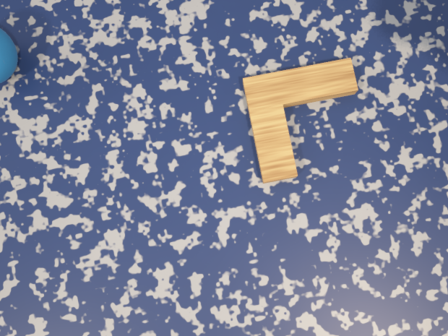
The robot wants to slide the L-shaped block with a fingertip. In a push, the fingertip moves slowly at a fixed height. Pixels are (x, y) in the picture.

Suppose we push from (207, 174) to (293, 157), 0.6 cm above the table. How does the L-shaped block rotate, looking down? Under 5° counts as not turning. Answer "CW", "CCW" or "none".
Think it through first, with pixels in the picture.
In the picture, it goes mostly right.
The center of mass is at (289, 109).
The push's line passes below the center of mass.
Pushing right, below the center of mass, turns it counterclockwise.
Answer: CCW
